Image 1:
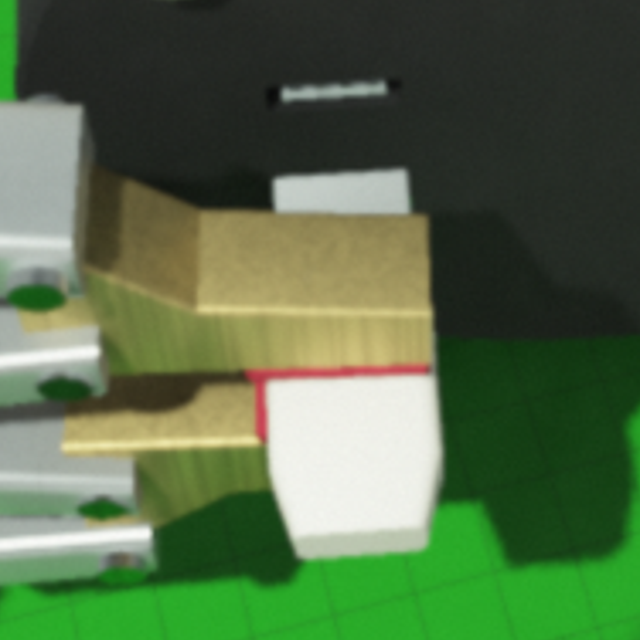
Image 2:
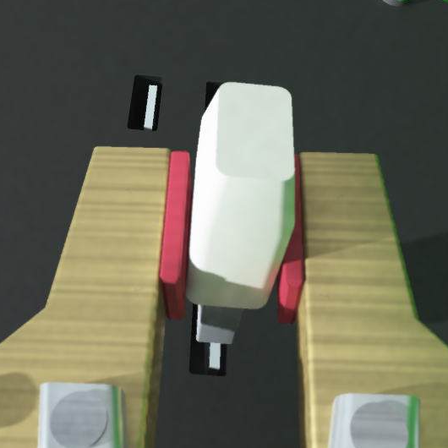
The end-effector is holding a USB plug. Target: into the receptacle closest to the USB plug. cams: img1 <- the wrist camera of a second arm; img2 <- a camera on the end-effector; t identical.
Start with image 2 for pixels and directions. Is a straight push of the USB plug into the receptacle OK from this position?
Yes. It's lined up and straight, so guide it straight in.

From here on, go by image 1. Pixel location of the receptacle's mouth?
[334, 95]

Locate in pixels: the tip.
[341, 183]

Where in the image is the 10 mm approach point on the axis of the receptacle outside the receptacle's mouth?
[340, 192]

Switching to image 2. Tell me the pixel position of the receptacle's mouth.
[209, 330]

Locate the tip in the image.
[216, 298]

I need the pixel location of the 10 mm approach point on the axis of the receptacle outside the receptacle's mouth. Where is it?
[217, 296]

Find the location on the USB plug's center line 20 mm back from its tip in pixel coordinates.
[236, 211]

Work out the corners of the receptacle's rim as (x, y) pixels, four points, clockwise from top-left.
[193, 286], [229, 289], [227, 376], [188, 373]

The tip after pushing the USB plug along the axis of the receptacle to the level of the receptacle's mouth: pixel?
[209, 328]

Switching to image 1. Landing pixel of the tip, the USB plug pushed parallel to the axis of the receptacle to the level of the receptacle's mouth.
[336, 95]

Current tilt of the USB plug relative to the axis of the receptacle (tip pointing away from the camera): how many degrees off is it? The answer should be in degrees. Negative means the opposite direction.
0
